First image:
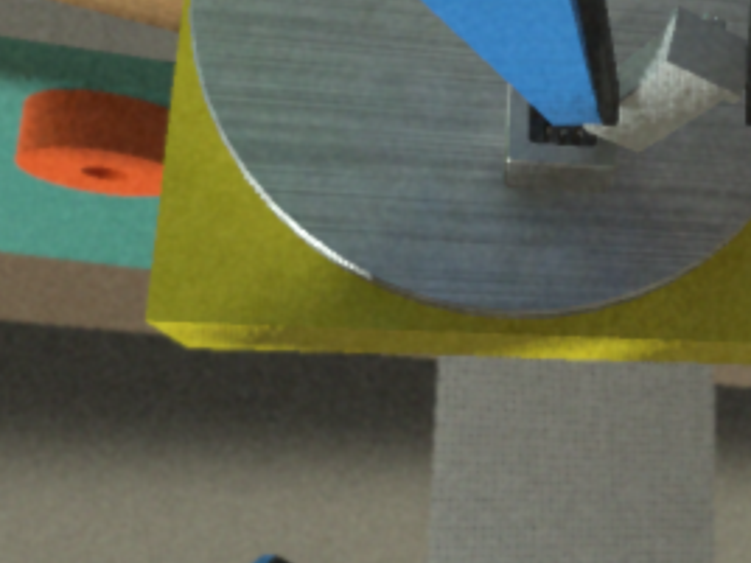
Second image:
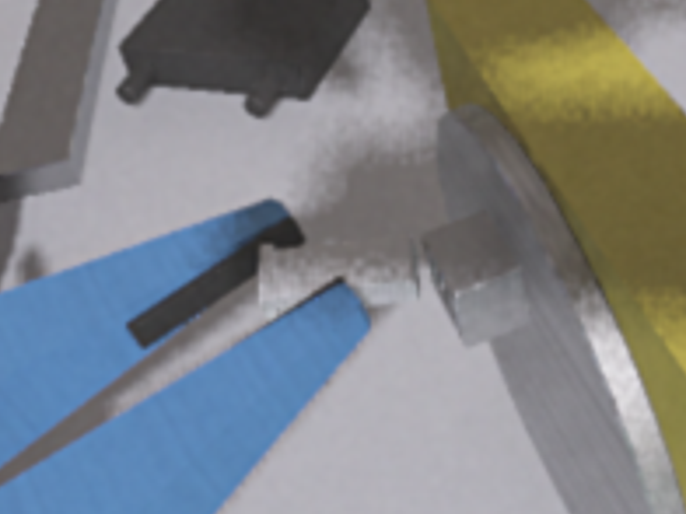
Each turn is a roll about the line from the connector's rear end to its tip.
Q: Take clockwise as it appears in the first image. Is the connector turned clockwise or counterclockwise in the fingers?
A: Clockwise
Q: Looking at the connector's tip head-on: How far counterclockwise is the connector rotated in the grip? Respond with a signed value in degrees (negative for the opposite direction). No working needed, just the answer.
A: +12
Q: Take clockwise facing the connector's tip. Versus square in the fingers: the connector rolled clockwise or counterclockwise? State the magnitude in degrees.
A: 12° counterclockwise
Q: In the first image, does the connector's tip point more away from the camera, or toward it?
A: Away
